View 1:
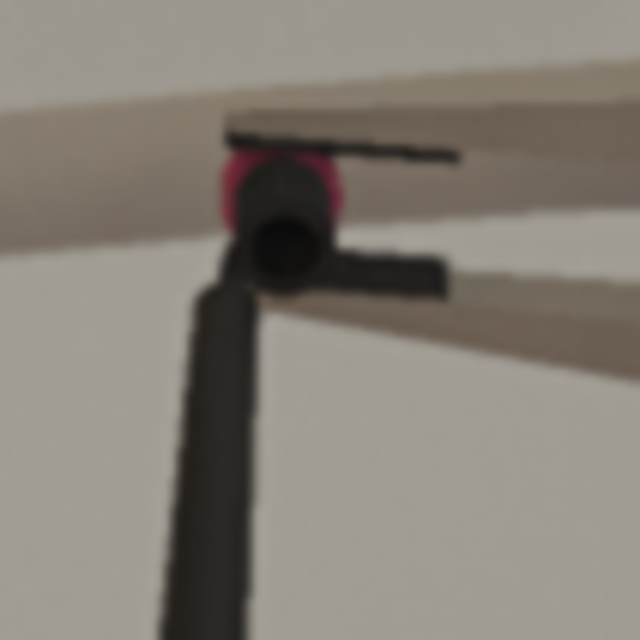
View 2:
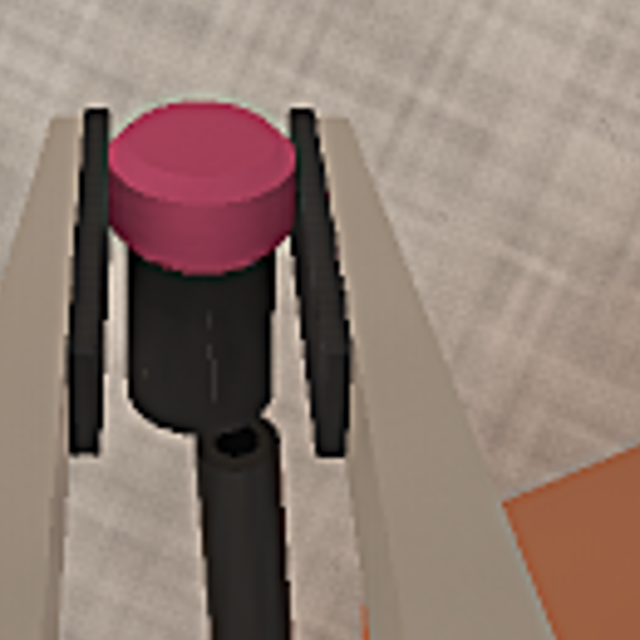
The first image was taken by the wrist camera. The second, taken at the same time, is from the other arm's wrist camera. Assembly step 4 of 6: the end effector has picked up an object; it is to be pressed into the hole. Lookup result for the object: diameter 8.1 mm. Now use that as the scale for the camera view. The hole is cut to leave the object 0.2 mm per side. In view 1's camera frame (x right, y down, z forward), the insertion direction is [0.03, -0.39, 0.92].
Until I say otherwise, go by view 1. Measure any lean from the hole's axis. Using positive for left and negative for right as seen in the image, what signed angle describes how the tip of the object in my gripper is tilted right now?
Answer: -2°
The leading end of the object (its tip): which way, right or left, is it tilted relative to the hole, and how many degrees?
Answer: Right, 2°
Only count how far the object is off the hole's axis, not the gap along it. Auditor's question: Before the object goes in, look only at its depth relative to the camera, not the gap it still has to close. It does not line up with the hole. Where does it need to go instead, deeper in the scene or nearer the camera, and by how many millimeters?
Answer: Nearer the camera, 3.1 mm
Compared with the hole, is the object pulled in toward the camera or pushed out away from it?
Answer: Pushed out
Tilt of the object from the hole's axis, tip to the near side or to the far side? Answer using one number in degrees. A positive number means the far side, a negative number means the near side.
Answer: -4
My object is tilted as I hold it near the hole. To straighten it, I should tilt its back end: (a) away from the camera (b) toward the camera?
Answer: b
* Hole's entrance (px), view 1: [285, 248]
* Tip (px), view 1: [226, 311]
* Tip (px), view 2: [236, 440]
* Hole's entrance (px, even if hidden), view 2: [199, 386]
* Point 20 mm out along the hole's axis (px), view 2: [198, 578]
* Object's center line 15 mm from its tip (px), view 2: [246, 571]
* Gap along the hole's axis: 10.9 mm
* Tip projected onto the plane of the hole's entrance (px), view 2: [237, 337]
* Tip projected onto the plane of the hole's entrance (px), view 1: [226, 275]
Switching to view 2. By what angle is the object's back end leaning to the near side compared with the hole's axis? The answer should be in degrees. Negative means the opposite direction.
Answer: -2
